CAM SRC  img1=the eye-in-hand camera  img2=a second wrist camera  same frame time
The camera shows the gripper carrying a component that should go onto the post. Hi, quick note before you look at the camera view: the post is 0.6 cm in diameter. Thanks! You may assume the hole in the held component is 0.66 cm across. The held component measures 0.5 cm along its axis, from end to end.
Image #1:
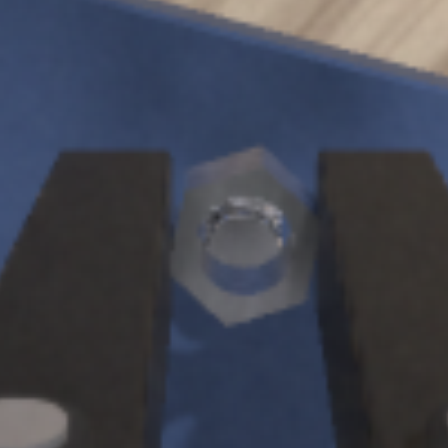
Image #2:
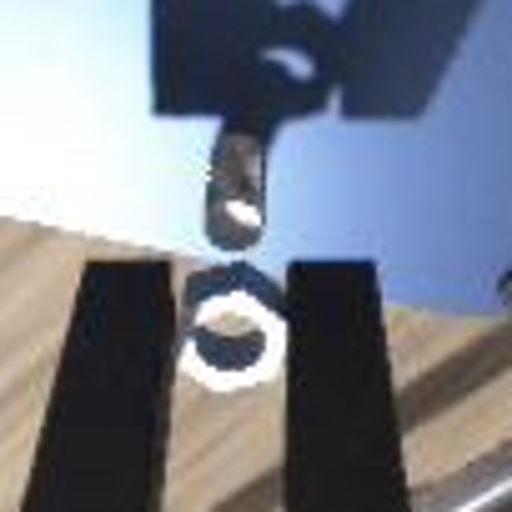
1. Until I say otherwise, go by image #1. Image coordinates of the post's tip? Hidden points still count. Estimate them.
(243, 253)
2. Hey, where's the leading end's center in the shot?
(244, 220)
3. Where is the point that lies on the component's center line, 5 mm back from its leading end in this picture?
(244, 246)
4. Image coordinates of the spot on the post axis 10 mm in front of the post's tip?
(245, 306)
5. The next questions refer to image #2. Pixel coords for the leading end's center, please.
(231, 306)
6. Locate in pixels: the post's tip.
(233, 227)
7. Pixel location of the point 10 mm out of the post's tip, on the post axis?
(228, 295)
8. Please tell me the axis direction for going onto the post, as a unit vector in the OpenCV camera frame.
[0.00, -0.38, 0.93]
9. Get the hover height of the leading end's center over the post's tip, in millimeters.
6 mm
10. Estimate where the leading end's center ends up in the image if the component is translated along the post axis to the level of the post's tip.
(234, 267)
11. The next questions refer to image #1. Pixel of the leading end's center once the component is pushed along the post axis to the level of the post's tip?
(242, 194)
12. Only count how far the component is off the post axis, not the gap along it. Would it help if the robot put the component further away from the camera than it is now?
Yes
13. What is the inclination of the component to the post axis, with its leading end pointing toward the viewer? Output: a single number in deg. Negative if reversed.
0
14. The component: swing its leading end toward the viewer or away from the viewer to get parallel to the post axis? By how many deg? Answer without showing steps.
0 degrees
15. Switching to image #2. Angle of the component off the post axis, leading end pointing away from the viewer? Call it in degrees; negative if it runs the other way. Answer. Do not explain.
0
